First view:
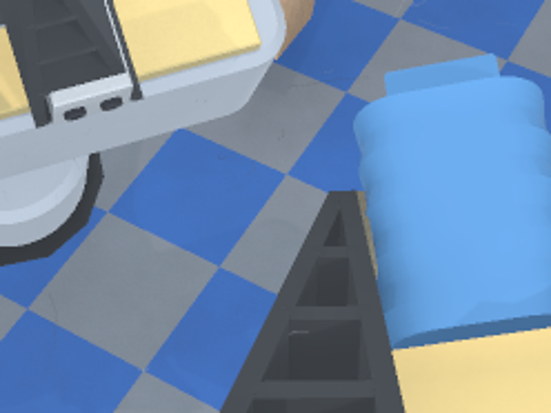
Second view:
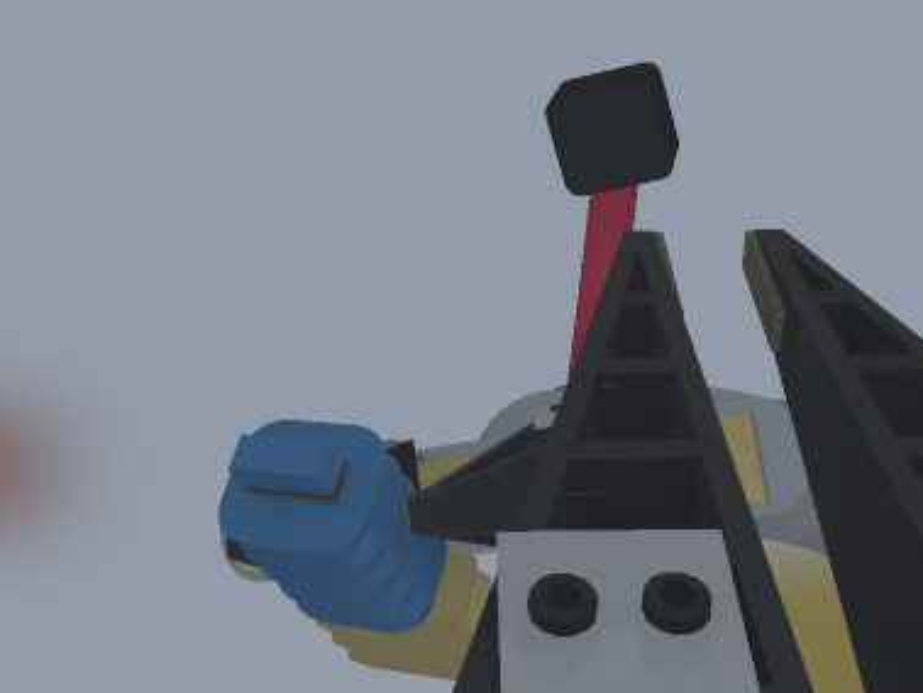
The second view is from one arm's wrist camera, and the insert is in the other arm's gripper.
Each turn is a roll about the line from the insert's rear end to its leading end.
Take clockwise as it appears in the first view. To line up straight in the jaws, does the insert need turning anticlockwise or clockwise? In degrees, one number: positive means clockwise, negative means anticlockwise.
+13
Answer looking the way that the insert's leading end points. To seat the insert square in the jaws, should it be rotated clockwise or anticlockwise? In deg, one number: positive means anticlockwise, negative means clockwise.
-13
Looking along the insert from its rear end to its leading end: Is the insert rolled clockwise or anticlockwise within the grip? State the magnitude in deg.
13 degrees anticlockwise
